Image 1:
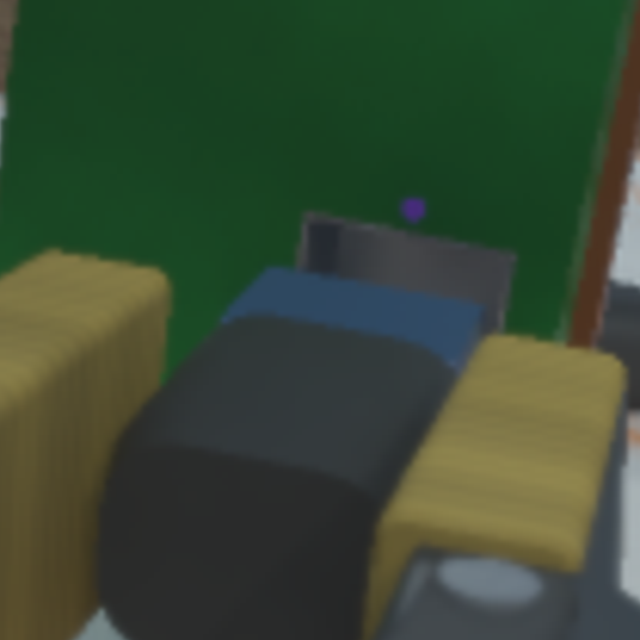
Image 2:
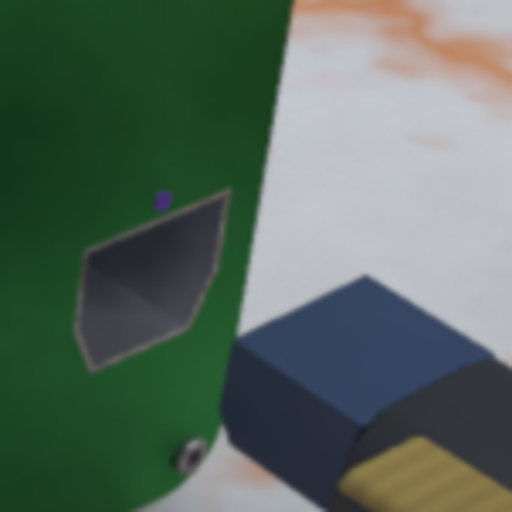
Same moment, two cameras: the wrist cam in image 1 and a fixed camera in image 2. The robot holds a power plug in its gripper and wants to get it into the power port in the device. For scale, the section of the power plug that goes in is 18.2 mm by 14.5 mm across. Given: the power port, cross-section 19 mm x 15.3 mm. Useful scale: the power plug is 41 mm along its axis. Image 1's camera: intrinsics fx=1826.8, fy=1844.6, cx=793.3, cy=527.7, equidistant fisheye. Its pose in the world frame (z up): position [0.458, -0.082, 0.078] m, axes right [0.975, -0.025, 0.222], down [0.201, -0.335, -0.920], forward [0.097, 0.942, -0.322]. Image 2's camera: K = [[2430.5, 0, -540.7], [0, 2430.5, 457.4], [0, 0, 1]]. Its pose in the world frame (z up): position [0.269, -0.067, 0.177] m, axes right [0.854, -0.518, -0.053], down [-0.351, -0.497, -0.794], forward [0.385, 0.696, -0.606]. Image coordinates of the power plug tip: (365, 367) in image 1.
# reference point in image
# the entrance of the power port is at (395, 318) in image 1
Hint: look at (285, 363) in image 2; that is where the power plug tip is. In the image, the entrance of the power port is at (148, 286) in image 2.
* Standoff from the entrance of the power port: 18 mm
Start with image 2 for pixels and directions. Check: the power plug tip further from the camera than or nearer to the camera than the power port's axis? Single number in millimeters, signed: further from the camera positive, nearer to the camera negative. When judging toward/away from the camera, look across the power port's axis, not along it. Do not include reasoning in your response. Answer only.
0
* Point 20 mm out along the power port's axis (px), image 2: (293, 376)
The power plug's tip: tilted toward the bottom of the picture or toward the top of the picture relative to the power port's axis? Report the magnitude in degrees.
Up, 2 deg
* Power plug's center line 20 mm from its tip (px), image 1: (313, 451)
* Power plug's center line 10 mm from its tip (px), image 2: (363, 415)
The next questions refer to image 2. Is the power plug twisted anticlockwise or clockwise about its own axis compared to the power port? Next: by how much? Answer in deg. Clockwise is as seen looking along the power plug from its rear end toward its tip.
Anticlockwise, 1 deg
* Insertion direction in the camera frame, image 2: [-0.52, -0.50, 0.70]
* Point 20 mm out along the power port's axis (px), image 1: (351, 374)
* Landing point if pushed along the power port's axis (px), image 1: (404, 317)
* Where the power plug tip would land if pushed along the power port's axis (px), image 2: (154, 281)
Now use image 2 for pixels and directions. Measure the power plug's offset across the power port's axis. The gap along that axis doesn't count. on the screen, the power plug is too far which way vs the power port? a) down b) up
b
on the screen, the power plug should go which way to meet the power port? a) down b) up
a
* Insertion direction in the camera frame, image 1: [-0.02, -0.34, 0.94]
